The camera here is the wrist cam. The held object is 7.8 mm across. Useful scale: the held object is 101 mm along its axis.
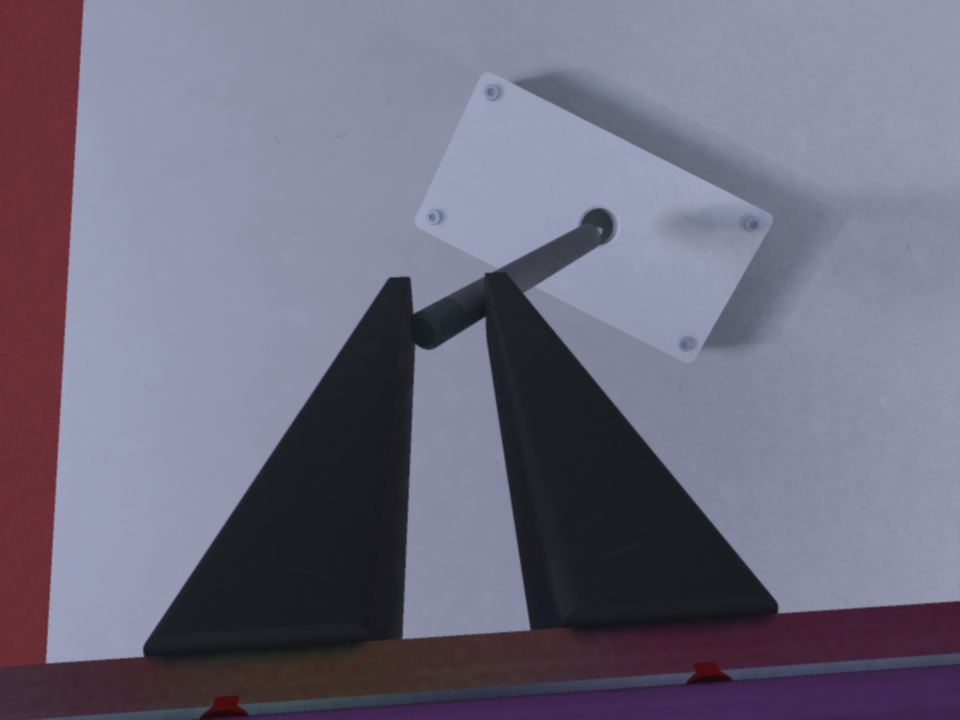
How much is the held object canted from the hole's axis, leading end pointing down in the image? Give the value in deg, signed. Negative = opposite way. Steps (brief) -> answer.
Leading end at (601, 229)
50 mm back along its center line: (533, 268)
If it were straight, that would be at (615, 230)
The difference has a component of 39.2 px down in the image
At about 4.21 px/mm, that's 39.2 / 4.21 = 9.3 mm
Its back end leans asin(9.3 / 50) = 11° that way, so its leading end points up in the image
Final answer: -11
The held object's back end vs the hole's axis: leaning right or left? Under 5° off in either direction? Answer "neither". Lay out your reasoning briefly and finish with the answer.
Leading end at (601, 229)
50 mm back along its center line: (533, 268)
If it were straight, that would be at (615, 230)
The difference has a component of 80.7 px left
At about 4.19 px/mm, that's 80.7 / 4.19 = 19.3 mm
Its back end leans asin(19.3 / 50) = 23° that way, so its leading end points right
Final answer: left
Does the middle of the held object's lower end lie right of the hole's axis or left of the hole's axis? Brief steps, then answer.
Leading end at (601, 229), hole at (599, 226)
Gap along the axis ≈ 21.0 mm
Pushed straight in, it lands at (597, 229)
Its miss has a component of 2.0 px left
Scale that way ≈ 3.07 px/mm
Offset = 2.0 / 3.07 = 0.7 mm
Final answer: left
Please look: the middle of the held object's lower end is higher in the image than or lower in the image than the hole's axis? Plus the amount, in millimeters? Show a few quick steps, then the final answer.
Leading end at (601, 229), hole at (599, 226)
Gap along the axis ≈ 21.0 mm
Pushed straight in, it lands at (597, 229)
Its miss has a component of 2.4 px down in the image
Scale that way ≈ 3.1 px/mm
Offset = 2.4 / 3.1 = 0.8 mm
Final answer: 0.8 mm lower
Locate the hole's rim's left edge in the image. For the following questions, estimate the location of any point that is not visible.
(580, 226)
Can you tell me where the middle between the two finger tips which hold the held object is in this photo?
(449, 307)
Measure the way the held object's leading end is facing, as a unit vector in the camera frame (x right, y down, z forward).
[0.47, -0.35, 0.81]
